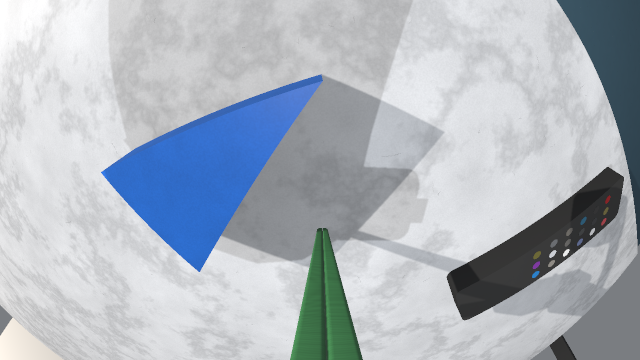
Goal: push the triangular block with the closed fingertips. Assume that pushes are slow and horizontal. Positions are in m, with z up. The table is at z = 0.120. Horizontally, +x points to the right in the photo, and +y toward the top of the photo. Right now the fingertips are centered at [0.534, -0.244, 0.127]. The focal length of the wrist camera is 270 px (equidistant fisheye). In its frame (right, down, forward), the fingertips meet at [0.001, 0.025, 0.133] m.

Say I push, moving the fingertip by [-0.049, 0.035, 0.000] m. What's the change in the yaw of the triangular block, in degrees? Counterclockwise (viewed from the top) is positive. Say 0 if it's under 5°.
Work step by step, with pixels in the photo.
The push goes from [322, 230] to [215, 167].
In the photo, it goes mostly left.
The center of mass is at [201, 172]. Projected to the push's height, it's at [208, 164].
The push's line passes through the center of mass.
Pushing left, through the center of mass, slides it with almost no turn.
Answer: 0
